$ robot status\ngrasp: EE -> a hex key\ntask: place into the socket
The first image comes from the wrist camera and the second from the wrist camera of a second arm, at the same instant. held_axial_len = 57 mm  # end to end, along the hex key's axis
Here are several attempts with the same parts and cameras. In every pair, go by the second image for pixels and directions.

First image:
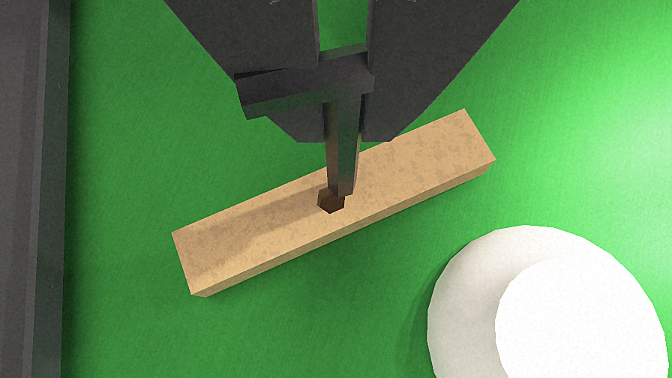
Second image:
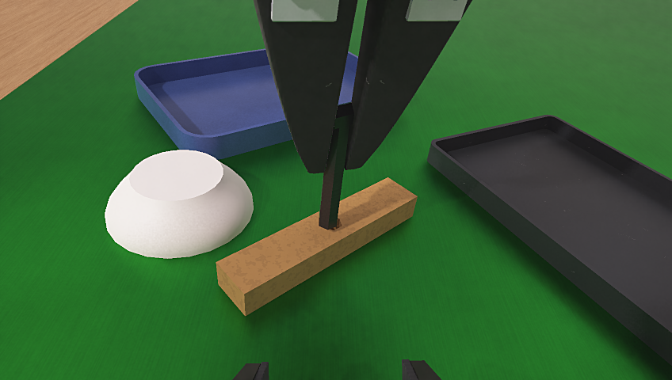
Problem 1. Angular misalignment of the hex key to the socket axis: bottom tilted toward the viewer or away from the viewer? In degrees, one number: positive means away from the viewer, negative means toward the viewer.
3

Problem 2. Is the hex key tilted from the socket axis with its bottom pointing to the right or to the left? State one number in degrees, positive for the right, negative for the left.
0

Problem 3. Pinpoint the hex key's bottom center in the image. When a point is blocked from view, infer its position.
x=327, y=223

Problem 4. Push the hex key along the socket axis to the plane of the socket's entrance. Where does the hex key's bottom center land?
x=326, y=229

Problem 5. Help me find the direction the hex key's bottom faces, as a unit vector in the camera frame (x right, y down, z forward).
[-0.09, 0.76, 0.64]

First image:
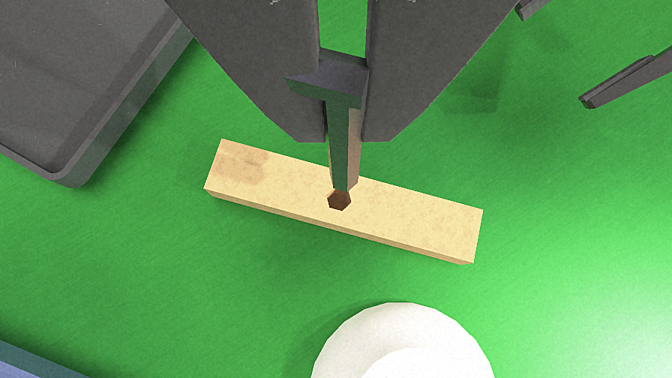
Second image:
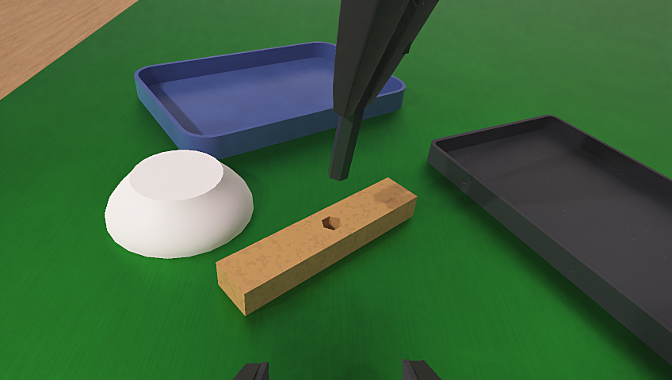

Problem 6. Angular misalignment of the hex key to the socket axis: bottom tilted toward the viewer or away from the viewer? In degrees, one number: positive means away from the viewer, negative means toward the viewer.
-1

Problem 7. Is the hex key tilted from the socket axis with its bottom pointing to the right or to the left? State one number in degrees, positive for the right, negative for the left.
-5

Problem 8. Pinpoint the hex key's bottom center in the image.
x=337, y=175

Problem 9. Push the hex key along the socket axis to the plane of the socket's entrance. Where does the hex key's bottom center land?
x=331, y=223

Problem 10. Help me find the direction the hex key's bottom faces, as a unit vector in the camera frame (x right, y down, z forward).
[-0.18, 0.80, 0.57]

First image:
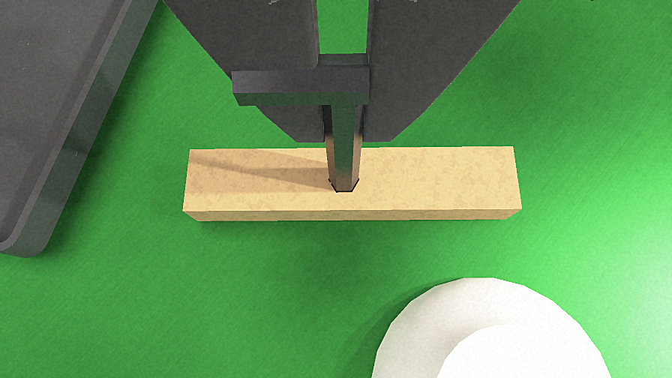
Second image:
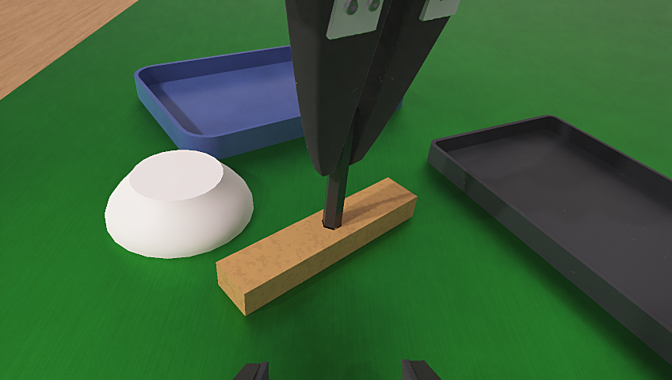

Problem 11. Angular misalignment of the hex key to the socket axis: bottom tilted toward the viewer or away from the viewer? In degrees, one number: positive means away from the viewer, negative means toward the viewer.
0

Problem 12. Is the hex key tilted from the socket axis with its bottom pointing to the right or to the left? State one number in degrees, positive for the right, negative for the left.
0

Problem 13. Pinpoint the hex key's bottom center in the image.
x=331, y=222

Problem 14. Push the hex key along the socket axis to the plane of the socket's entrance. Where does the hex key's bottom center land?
x=331, y=223

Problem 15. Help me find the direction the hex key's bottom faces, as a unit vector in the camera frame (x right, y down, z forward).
[-0.09, 0.80, 0.60]

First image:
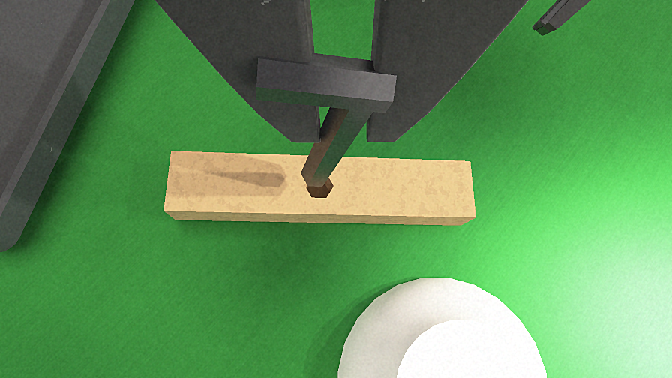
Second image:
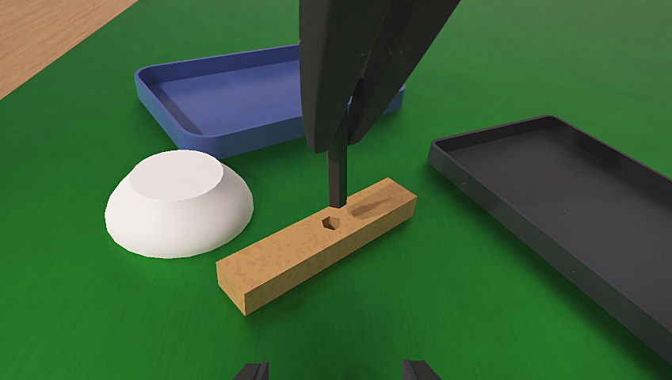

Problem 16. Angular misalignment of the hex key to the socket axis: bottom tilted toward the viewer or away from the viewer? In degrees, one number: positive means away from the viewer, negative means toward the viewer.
4

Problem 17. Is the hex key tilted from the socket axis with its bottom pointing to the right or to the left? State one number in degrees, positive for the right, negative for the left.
6

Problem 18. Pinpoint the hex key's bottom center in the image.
x=337, y=202

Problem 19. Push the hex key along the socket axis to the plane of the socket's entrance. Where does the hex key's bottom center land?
x=334, y=221

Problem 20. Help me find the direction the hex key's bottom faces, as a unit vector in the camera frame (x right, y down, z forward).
[0.01, 0.76, 0.65]
